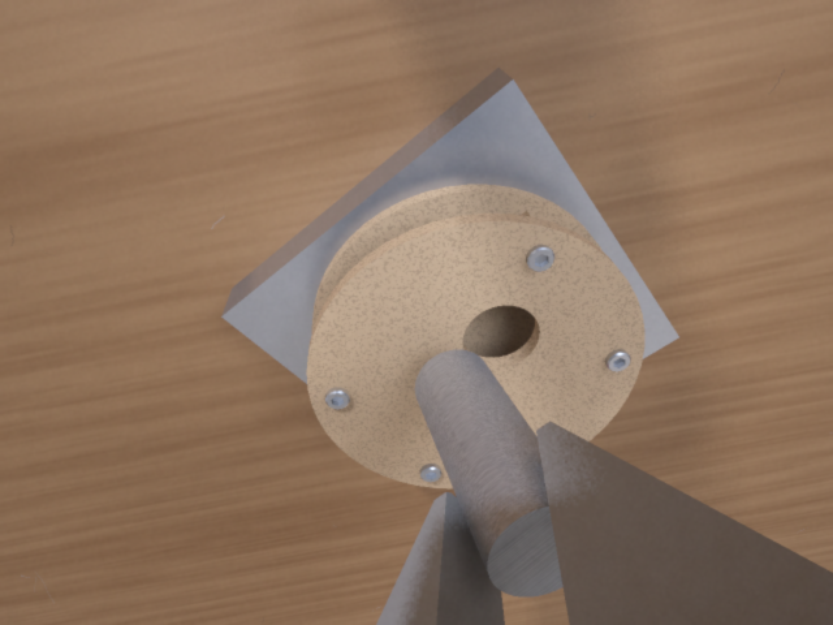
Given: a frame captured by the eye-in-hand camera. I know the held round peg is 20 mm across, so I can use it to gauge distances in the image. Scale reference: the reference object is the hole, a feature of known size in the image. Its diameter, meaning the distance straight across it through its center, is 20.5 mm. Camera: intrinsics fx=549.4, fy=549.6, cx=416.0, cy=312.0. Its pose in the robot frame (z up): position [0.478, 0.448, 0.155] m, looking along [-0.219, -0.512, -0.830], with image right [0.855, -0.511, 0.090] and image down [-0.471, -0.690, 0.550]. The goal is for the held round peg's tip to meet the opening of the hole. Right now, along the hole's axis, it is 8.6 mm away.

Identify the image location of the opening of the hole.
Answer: x=501, y=338

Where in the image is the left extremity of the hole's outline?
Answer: x=464, y=348

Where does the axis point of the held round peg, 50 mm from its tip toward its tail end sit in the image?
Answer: x=531, y=528

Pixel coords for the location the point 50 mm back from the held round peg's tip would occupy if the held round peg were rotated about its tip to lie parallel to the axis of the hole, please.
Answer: x=492, y=566

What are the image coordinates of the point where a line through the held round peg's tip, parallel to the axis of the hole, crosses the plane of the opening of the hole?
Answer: x=448, y=363

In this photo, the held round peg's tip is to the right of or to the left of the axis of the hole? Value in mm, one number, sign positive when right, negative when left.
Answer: -15.5

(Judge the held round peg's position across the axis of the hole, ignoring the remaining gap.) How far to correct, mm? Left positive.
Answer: -15.5 mm

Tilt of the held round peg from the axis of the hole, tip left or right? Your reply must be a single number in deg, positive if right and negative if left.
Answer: -10

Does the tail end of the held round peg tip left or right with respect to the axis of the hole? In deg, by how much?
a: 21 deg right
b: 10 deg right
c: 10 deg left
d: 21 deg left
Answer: b

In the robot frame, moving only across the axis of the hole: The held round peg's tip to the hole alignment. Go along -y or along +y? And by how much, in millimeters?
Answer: -y, 0.6 mm

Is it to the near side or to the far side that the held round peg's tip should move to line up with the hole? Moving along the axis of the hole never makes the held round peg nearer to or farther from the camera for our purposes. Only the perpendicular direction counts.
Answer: Near side

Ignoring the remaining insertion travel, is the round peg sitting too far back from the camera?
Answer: Yes.

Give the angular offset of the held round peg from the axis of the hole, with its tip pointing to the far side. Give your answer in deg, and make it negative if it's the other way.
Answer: +8

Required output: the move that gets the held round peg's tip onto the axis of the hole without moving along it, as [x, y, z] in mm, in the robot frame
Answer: [15.8, -0.6, 0.0]

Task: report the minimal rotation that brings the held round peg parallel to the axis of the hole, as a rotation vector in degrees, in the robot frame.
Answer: [5, -11, 0]
